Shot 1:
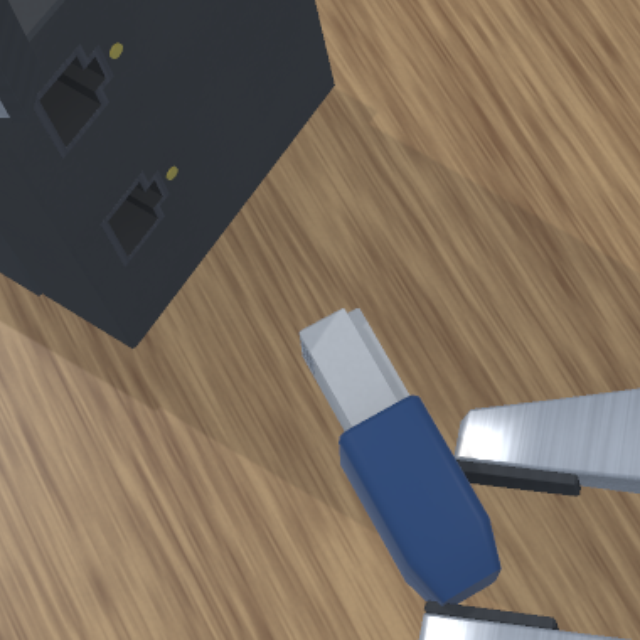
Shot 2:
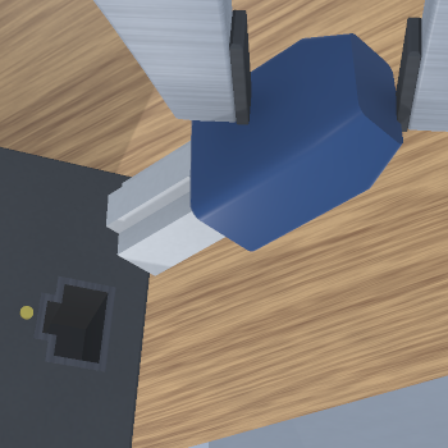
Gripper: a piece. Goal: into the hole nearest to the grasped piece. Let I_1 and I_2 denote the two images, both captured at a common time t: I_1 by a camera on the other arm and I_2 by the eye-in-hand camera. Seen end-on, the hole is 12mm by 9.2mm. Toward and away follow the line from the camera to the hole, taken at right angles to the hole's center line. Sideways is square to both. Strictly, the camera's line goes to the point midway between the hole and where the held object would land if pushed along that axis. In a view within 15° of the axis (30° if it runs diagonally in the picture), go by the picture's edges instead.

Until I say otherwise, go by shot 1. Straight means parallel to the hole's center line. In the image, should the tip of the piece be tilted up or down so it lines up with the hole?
down
